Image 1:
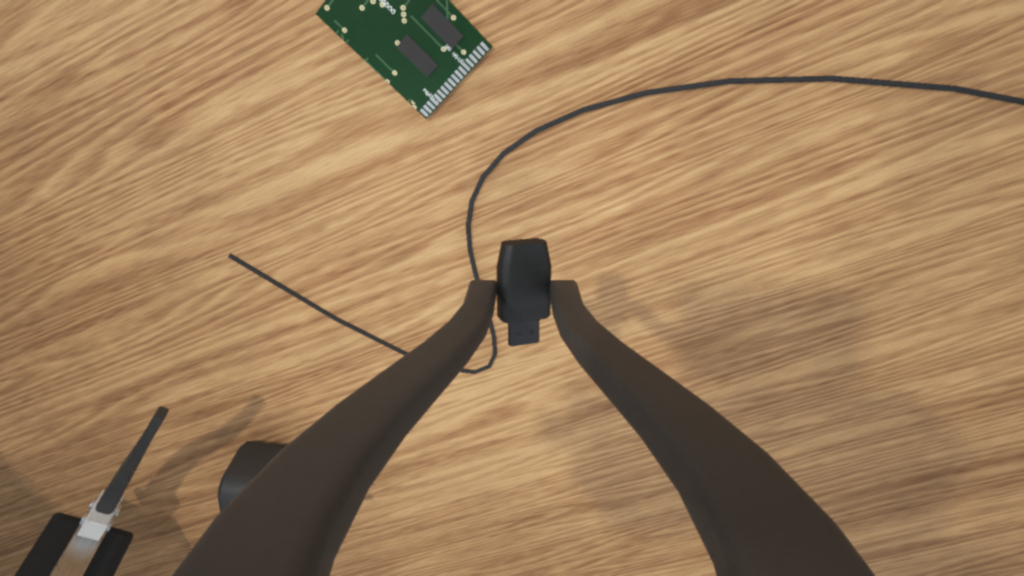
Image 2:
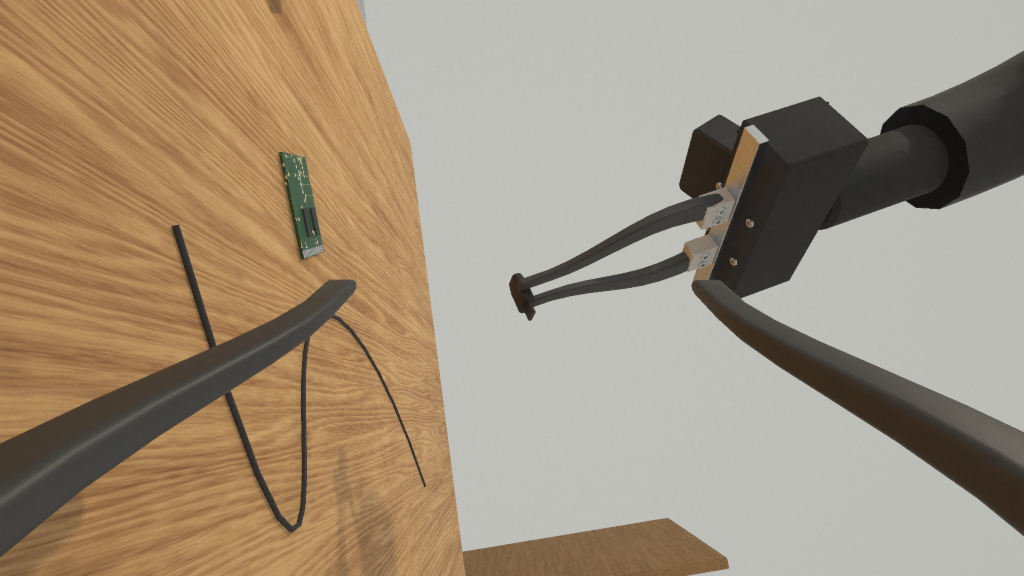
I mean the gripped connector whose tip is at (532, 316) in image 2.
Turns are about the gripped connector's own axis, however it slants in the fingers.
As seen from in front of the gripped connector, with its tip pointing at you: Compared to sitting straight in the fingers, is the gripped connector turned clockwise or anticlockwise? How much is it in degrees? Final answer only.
Clockwise, 21 deg

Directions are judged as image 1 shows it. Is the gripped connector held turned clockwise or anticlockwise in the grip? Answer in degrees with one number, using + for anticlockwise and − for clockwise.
21

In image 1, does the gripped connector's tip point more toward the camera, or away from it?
Away
